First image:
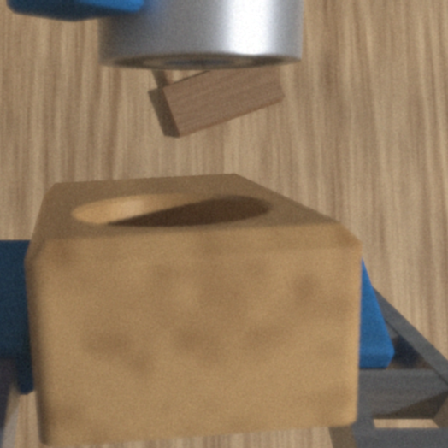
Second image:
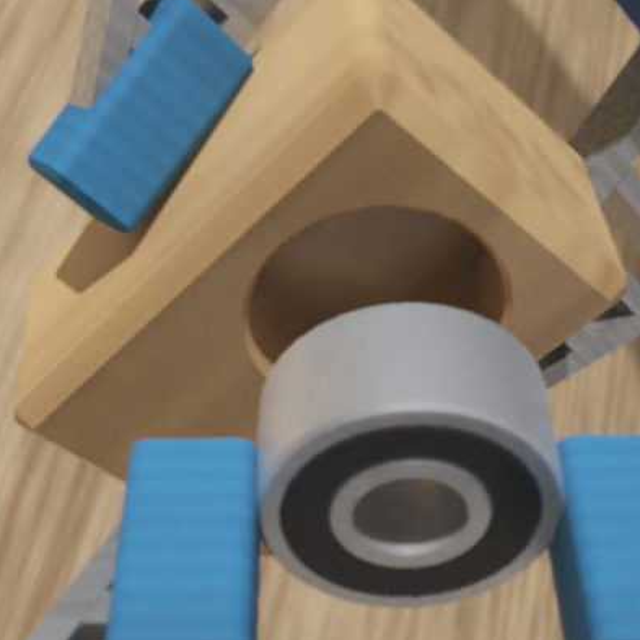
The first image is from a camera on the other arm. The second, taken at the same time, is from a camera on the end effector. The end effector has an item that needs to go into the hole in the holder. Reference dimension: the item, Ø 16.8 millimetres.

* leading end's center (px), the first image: [197, 62]
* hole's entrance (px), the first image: [171, 207]
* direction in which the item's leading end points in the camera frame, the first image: [0.00, 0.98, 0.17]
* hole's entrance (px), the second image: [377, 317]
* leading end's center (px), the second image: [402, 414]
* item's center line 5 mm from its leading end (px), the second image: [407, 476]
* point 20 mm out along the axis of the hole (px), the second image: [413, 546]
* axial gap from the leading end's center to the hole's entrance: 13 mm
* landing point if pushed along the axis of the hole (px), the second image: [380, 279]
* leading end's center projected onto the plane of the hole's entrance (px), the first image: [200, 210]

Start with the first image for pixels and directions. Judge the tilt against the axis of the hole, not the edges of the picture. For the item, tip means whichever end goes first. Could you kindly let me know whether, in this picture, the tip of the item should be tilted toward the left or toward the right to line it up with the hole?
The tip should be tilted toward the right.

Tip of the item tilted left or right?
Left

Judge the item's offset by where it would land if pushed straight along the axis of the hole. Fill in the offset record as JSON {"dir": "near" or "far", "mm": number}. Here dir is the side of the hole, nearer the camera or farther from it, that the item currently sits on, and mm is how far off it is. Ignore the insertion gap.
{"dir": "near", "mm": 2}

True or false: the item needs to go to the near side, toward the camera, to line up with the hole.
False

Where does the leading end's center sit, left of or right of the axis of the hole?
right

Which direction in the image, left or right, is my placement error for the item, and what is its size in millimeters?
Right, 3 mm

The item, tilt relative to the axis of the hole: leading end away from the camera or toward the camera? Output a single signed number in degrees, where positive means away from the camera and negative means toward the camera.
-2.8
